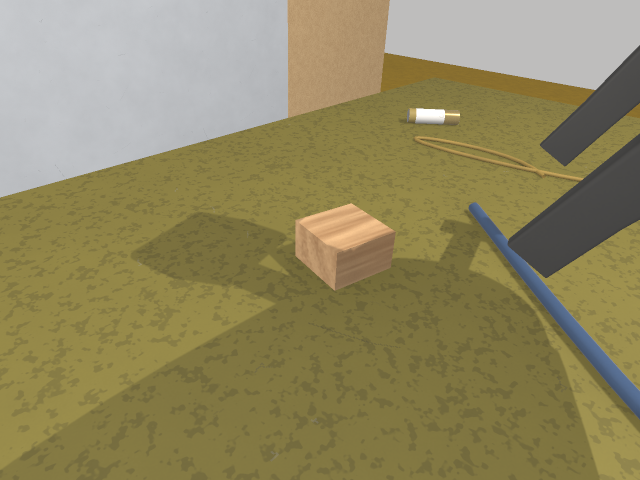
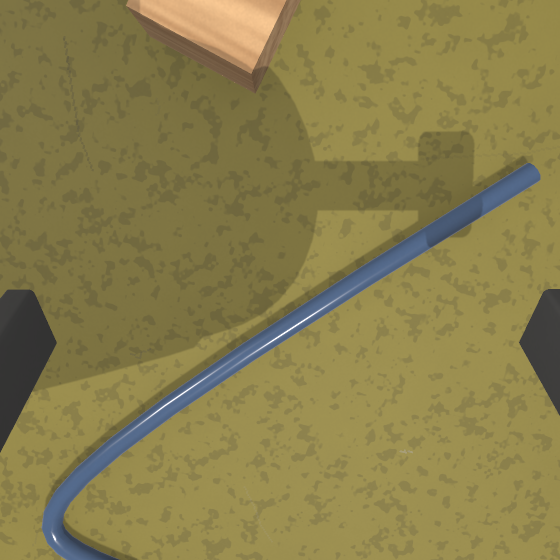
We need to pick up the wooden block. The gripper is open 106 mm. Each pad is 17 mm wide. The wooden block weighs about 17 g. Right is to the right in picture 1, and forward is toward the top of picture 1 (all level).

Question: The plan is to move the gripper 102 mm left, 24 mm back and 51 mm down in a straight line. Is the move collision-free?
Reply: No.
